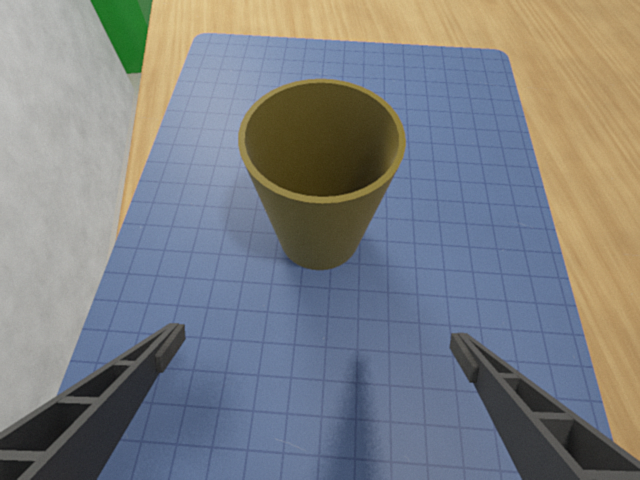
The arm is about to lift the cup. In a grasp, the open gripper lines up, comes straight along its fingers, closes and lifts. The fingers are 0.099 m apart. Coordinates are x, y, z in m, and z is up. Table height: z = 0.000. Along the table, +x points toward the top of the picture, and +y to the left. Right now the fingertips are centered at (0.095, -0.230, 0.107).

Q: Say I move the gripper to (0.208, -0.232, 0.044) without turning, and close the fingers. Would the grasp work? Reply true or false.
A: true
